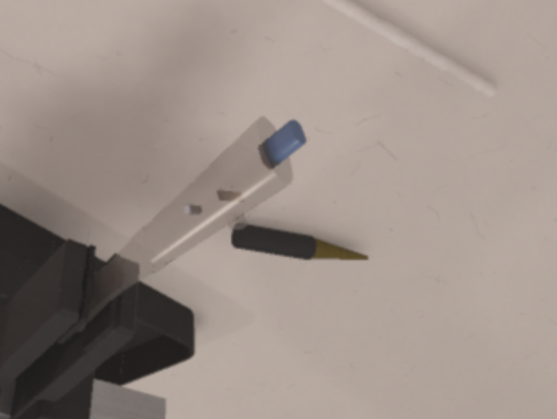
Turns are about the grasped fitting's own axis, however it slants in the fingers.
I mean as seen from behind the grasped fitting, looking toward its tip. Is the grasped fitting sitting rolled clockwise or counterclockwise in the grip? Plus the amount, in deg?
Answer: 21 degrees clockwise
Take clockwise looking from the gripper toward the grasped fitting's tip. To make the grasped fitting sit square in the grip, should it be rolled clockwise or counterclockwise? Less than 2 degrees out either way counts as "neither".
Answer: Counterclockwise
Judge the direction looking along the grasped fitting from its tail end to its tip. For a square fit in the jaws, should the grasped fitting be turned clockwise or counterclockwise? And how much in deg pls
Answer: 21 degrees counterclockwise
